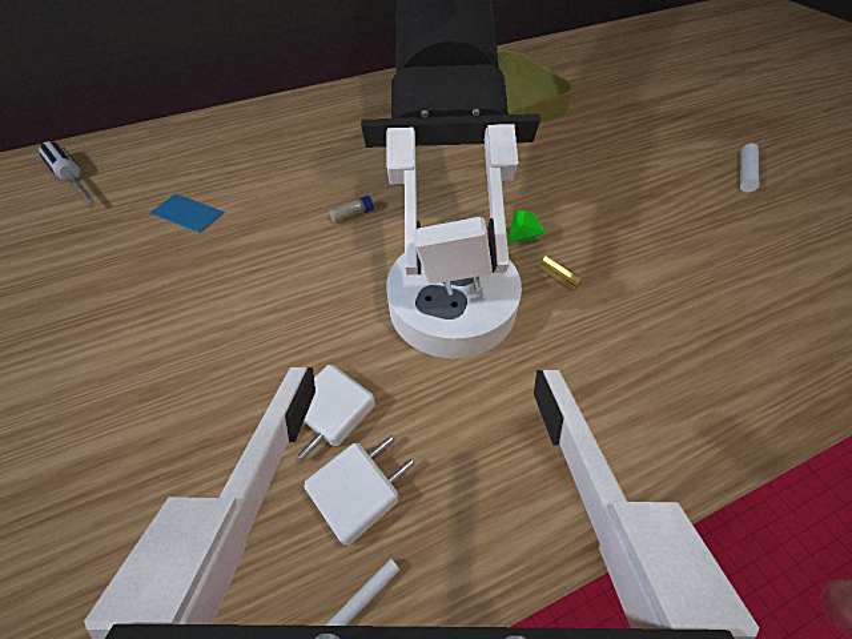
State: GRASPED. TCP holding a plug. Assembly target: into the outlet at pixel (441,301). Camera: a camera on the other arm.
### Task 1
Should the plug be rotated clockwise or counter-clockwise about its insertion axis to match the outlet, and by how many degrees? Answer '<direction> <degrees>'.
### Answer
clockwise 19

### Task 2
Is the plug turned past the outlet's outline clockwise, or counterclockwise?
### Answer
counterclockwise

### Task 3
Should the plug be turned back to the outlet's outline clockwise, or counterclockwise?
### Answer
clockwise

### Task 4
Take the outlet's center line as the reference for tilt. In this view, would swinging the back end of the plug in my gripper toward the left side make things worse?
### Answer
Yes

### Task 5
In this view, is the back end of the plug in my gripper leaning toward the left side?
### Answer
Yes

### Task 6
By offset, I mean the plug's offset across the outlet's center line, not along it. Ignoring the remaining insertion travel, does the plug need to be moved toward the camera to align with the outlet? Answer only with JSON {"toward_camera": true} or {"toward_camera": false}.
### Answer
{"toward_camera": false}

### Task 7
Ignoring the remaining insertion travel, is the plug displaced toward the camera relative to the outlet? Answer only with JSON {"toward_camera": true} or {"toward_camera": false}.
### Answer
{"toward_camera": true}

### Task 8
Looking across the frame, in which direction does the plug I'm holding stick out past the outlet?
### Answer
To the right.

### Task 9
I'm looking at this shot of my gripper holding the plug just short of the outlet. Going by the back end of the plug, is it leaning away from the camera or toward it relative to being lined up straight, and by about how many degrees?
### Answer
Toward the camera, 2°
